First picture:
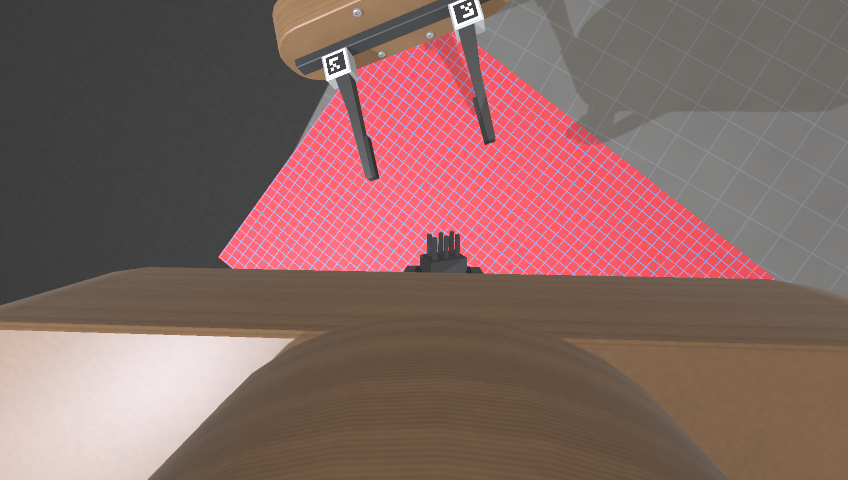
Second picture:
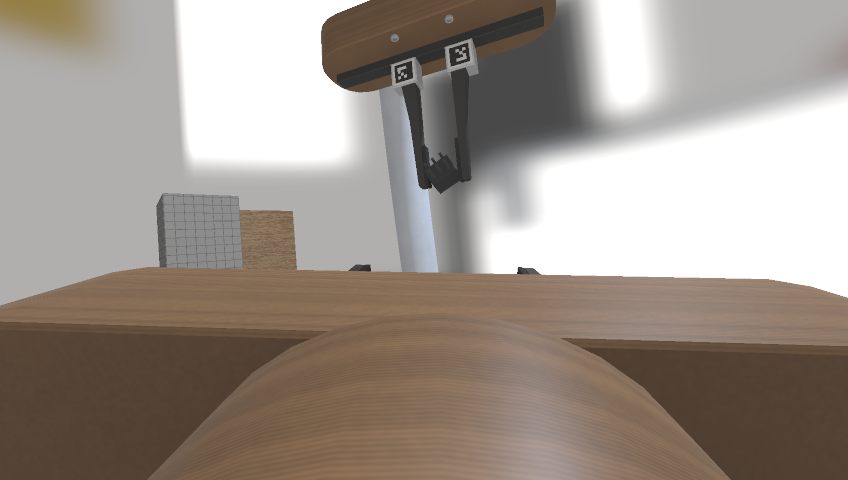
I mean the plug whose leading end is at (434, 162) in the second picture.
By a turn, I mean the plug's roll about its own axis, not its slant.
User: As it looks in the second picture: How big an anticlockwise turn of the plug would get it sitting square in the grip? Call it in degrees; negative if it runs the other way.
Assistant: -26.5

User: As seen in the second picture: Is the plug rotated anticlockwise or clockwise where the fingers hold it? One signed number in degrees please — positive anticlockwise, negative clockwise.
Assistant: 26.5

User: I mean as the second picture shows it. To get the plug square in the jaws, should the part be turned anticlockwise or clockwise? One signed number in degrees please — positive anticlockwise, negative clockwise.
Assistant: -26.5

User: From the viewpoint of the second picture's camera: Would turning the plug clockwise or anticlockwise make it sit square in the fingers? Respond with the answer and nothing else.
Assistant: clockwise
